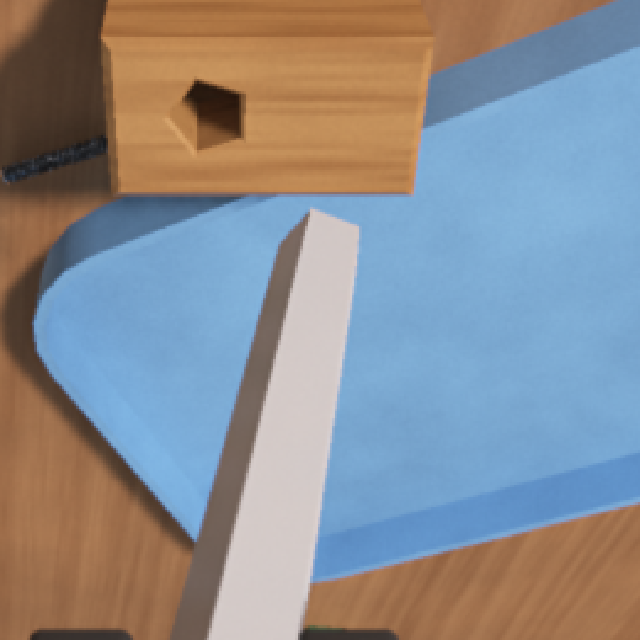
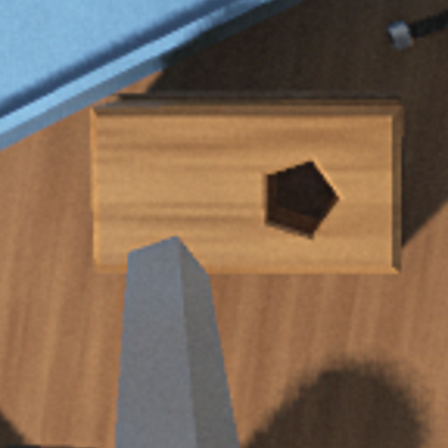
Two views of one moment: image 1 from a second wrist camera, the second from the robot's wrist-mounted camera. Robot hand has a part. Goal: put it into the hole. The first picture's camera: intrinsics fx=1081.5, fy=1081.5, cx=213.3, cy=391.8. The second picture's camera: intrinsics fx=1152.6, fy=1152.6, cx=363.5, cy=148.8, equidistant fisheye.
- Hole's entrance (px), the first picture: (208, 118)
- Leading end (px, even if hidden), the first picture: (322, 245)
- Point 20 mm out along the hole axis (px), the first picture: (208, 182)
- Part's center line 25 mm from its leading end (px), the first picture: (299, 356)
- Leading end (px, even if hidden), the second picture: (164, 275)
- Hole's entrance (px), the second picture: (299, 198)
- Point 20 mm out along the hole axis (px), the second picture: (291, 217)
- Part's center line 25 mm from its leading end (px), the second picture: (167, 341)
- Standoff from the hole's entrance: 42.5 mm
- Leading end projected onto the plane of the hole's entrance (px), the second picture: (210, 222)
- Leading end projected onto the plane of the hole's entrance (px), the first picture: (301, 95)
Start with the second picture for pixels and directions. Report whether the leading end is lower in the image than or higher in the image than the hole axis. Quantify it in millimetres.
3.8 mm lower
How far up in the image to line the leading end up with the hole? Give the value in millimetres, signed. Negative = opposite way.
3.8
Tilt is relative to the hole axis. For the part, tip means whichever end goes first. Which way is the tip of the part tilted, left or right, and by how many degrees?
Left, 10 degrees
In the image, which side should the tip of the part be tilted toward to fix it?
Right
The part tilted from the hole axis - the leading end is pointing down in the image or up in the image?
Up
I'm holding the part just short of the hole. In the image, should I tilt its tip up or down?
Down
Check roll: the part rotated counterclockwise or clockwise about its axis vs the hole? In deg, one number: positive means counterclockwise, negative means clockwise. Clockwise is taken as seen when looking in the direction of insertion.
0
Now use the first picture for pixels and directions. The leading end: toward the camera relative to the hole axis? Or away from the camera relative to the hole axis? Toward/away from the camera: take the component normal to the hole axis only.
Toward
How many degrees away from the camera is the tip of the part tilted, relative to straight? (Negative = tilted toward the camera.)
5°
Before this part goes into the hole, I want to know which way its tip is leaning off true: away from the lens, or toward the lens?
Away from the lens
